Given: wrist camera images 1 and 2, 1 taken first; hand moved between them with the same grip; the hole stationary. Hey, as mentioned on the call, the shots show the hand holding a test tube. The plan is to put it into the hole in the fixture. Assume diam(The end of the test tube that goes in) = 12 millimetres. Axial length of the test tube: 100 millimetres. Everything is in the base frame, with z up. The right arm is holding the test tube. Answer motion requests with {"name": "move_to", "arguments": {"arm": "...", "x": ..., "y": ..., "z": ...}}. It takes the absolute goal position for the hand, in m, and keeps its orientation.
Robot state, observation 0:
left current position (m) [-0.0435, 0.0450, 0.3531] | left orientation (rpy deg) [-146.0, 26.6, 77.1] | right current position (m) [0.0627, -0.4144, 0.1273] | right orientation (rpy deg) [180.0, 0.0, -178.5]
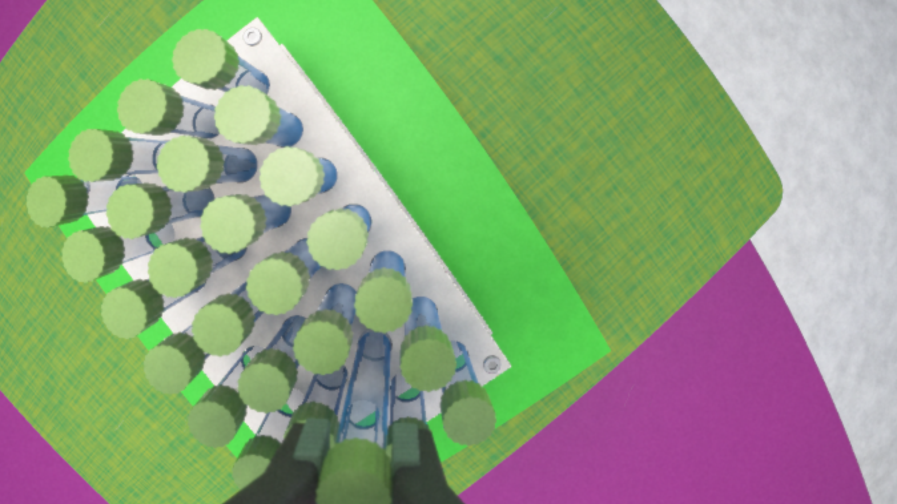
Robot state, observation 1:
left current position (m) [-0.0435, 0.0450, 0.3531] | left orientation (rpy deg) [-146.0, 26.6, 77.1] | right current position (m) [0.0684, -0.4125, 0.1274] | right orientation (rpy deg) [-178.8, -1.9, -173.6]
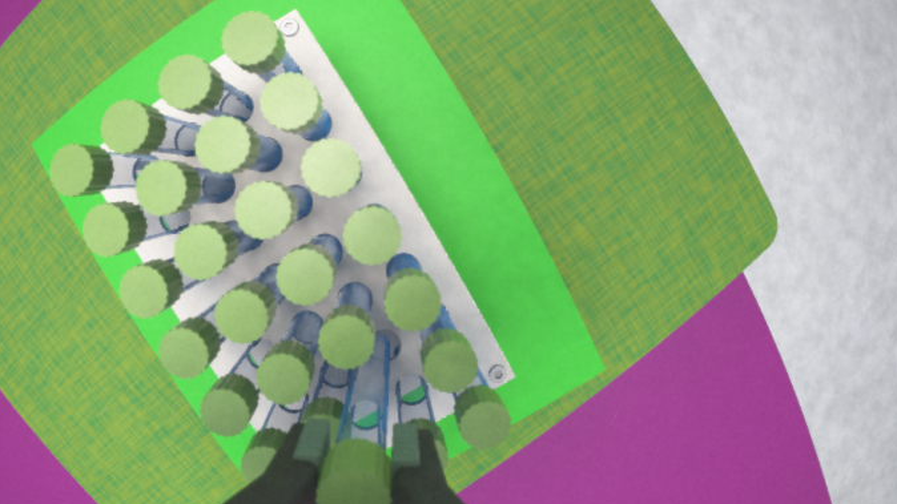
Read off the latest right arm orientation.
[-178.8, -1.9, -173.6]
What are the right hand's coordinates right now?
[0.0684, -0.4125, 0.1274]
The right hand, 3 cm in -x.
{"name": "move_to", "arguments": {"arm": "right", "x": 0.0384, "y": -0.4125, "z": 0.1274}}
